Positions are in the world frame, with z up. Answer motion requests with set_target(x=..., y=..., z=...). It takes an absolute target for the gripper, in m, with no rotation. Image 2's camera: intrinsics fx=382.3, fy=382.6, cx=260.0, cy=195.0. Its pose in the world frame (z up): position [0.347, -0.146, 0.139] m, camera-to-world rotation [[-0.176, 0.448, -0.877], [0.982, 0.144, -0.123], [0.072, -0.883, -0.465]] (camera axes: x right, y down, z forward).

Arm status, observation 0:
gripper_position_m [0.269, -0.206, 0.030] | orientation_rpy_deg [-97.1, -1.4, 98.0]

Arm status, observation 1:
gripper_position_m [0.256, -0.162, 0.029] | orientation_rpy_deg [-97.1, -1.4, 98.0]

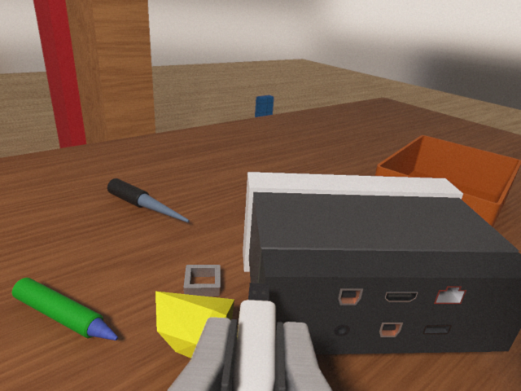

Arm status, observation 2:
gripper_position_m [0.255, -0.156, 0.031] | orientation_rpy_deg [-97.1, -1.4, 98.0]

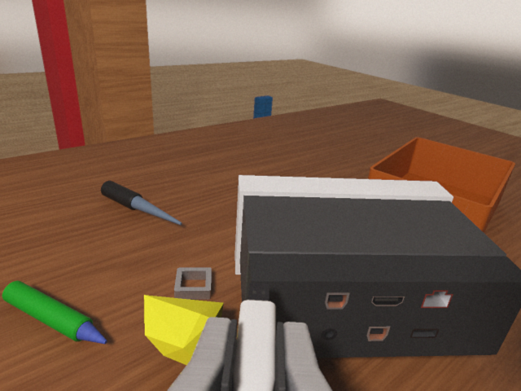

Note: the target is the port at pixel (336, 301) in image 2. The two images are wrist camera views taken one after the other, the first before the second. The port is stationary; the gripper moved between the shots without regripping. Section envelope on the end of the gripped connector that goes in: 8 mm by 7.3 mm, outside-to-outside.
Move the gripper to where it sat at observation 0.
set_target(x=0.269, y=-0.206, z=0.030)
